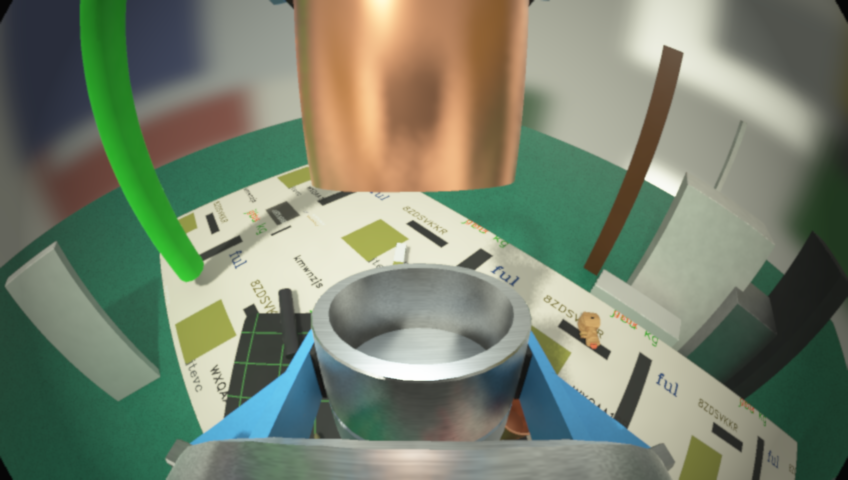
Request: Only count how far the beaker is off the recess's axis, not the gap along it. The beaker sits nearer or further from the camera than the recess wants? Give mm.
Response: Nearer, 2.9 mm.
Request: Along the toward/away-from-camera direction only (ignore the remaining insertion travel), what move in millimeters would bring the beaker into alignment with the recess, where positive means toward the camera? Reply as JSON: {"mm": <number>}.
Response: {"mm": -2.9}
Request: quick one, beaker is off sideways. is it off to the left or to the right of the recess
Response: to the left
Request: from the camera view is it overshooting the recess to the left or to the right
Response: to the left
